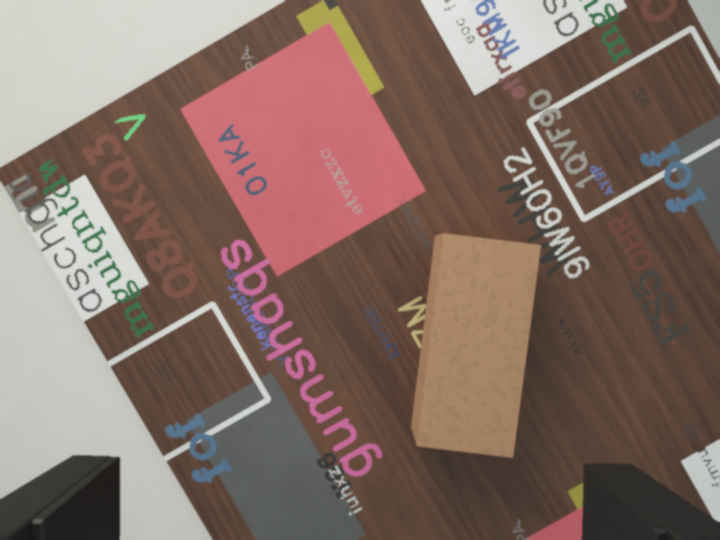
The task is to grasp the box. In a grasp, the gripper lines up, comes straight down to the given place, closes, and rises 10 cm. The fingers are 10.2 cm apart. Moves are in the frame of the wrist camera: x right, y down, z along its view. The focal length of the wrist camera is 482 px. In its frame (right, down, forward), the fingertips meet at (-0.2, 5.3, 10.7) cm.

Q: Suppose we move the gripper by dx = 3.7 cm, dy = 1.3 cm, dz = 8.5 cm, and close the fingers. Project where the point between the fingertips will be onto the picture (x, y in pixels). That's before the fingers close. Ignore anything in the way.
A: (448, 437)

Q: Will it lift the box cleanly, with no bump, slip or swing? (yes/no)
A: yes
